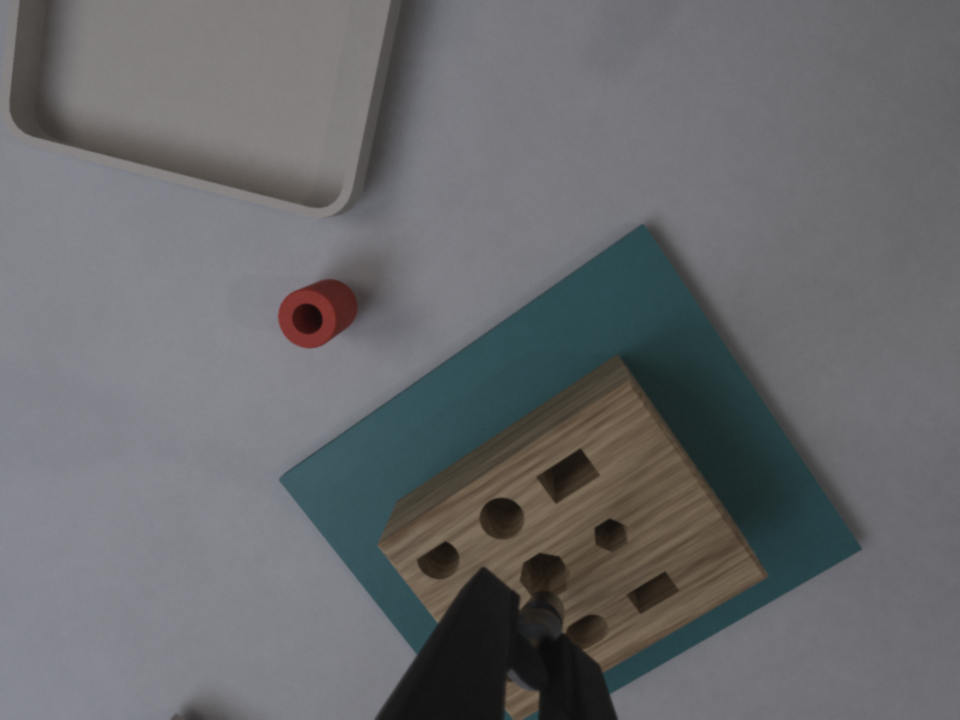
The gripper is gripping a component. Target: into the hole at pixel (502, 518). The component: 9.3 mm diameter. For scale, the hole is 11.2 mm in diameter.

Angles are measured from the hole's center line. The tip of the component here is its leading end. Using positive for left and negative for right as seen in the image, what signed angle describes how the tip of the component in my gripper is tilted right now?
-4°

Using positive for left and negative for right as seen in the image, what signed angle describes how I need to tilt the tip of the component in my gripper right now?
4°

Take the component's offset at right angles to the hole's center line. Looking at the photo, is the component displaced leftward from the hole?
No

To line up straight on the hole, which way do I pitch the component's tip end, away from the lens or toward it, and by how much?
Toward the lens, 26°

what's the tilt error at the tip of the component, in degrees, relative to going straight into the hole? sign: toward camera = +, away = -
-26°

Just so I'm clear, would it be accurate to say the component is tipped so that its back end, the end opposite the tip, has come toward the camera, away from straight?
Yes

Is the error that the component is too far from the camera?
Yes

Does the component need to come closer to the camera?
Yes.

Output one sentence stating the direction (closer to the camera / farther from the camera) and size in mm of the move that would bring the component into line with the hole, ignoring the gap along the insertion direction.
Move it 19.2 mm closer to the camera.
